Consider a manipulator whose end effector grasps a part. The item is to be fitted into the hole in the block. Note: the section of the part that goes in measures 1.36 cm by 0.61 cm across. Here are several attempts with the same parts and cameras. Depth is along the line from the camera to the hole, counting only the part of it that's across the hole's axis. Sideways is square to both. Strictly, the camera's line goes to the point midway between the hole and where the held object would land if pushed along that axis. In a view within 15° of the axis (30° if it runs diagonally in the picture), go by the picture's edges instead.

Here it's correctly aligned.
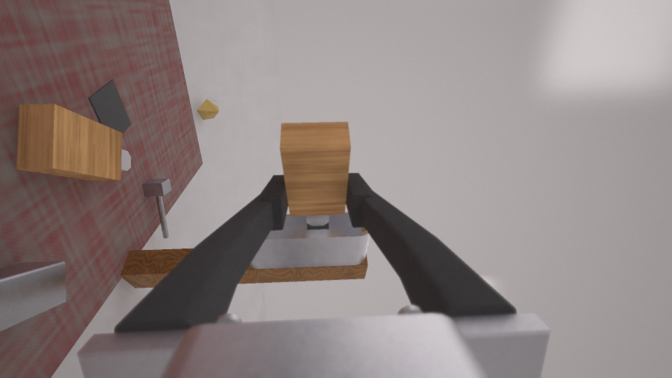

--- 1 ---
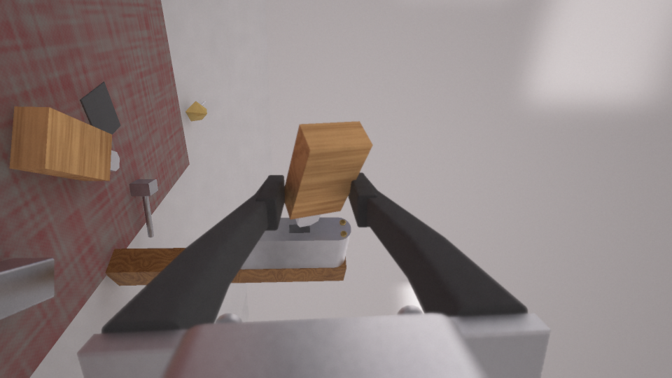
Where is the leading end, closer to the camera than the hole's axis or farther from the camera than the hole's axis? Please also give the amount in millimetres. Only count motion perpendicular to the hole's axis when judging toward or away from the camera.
5.2 mm closer

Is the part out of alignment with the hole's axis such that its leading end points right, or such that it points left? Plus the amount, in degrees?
11 degrees left

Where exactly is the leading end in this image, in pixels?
[304, 224]

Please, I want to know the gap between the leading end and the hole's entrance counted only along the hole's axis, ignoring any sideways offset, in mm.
14.4

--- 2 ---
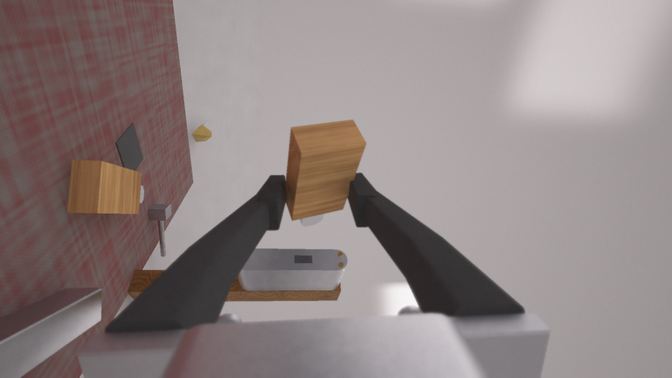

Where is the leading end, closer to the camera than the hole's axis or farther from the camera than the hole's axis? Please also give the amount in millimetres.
3.7 mm closer

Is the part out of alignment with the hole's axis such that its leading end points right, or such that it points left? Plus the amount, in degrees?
2 degrees left

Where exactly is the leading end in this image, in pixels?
[309, 223]

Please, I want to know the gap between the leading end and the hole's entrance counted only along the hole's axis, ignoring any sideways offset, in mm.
60.0

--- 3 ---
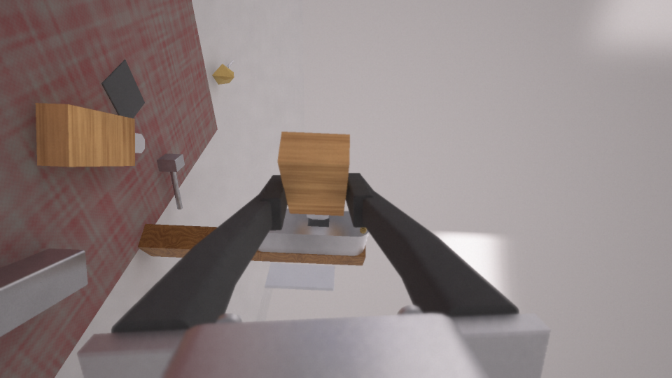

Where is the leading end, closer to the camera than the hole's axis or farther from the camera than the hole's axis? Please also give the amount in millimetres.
0.0 mm

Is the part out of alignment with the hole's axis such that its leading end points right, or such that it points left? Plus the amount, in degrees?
0 degrees

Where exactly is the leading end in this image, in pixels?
[318, 217]

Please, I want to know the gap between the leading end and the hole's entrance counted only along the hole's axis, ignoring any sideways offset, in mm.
7.9

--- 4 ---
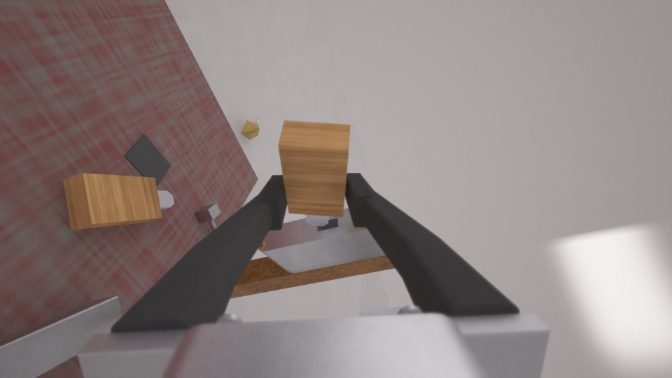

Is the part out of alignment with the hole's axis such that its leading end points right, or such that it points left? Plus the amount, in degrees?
19 degrees left

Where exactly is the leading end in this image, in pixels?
[317, 223]

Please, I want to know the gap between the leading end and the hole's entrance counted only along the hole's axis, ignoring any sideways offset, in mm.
3.3

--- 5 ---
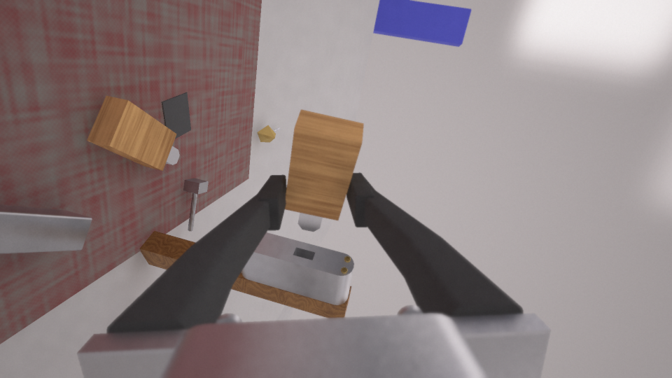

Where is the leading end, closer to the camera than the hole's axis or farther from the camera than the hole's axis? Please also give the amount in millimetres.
1.1 mm closer

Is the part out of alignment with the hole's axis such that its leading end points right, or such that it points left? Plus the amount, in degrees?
7 degrees left

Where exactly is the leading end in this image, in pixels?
[308, 228]

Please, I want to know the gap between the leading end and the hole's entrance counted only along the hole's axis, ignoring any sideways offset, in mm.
29.5
